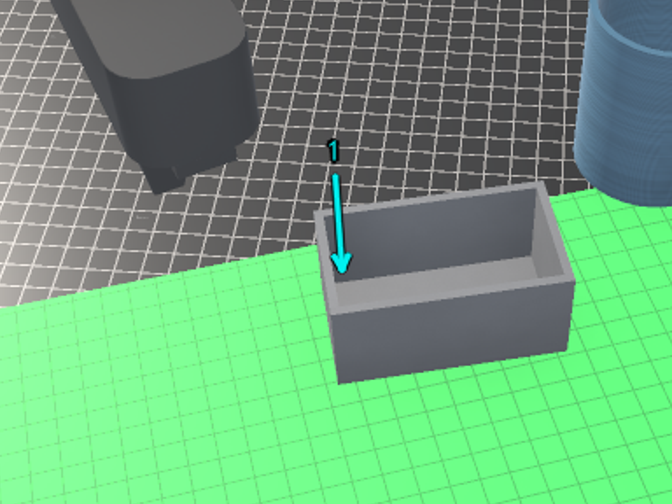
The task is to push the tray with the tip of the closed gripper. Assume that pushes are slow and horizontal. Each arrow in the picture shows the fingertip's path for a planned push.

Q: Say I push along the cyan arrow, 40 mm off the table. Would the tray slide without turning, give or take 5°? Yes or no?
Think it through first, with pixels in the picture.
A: The push goes from [335, 176] to [342, 269].
In the picture, it goes mostly down.
The center of mass is at [441, 288]. Projected to the push's height, it's at [441, 259].
The push's line passes left of the center of mass.
Pushing down, left of the center of mass, turns it counterclockwise.
Answer: No
